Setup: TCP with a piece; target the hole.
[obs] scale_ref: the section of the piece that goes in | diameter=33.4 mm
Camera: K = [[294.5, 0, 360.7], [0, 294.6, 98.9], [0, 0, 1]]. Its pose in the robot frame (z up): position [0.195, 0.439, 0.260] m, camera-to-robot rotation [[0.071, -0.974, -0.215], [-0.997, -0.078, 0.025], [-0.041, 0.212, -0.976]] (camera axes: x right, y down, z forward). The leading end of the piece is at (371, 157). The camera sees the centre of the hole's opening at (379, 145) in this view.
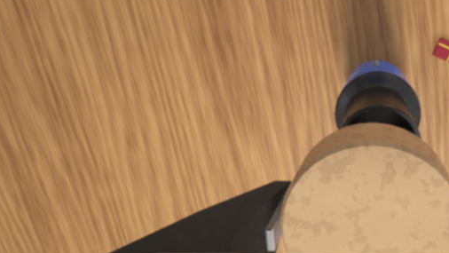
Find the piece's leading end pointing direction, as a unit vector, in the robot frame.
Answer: [-0.01, 0.01, -1.00]

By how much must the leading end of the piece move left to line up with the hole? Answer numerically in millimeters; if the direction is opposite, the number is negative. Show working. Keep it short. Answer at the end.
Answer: Leading end at (371, 157), hole at (379, 145)
Gap along the axis ≈ 12.7 mm
Pushed straight in, it lands at (371, 145)
Its miss has a component of 7.7 px left
Scale that way ≈ 2.26 px/mm
Offset = 7.7 / 2.26 = 3.4 mm
So: -3.4

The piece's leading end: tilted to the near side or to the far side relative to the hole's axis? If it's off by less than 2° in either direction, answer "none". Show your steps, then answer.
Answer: Leading end at (371, 157)
30 mm back along its center line: (371, 197)
If it were straight, that would be at (370, 197)
The difference has a component of 0.6 px to the near side
At about 3.01 px/mm, that's 0.6 / 3.01 = 0.2 mm
Its tail end leans asin(0.2 / 30) = 0° that way
So: none

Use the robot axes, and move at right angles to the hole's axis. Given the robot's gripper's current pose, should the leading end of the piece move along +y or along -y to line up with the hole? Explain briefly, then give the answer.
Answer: Move right ≈ 3.4 mm, along [0.10, -1.00, 0.00]
Move to the far side ≈ 0.0 mm, along [-1.00, -0.10, 0.00]
y: 3.4 × -1.0 + 0.0 × -0.1 = -3.4 mm
So: -y

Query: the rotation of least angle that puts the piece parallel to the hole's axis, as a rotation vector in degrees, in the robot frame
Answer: [-1, 0, 0]

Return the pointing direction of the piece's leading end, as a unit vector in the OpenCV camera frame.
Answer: [0.03, -0.21, 0.98]
